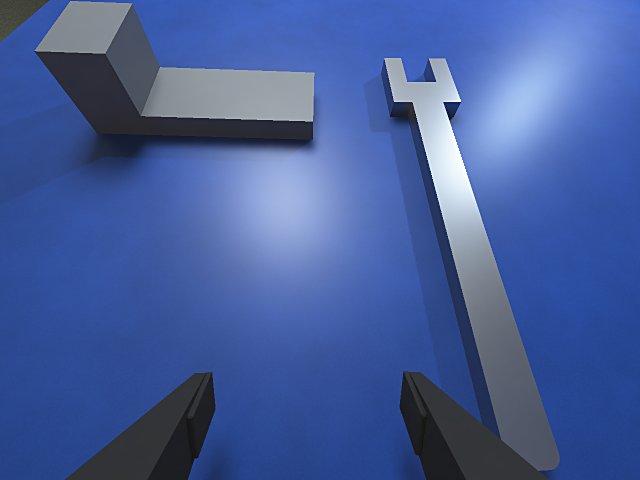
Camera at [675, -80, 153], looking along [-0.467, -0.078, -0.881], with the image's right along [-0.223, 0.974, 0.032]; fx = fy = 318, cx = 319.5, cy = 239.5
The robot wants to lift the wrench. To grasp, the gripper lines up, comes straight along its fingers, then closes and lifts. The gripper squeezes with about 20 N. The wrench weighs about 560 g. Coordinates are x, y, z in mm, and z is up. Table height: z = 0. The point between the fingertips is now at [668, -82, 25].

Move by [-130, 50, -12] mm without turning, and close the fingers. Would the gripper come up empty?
No

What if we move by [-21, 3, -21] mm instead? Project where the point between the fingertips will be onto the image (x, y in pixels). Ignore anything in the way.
[325, 343]

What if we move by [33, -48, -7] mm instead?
[150, 458]
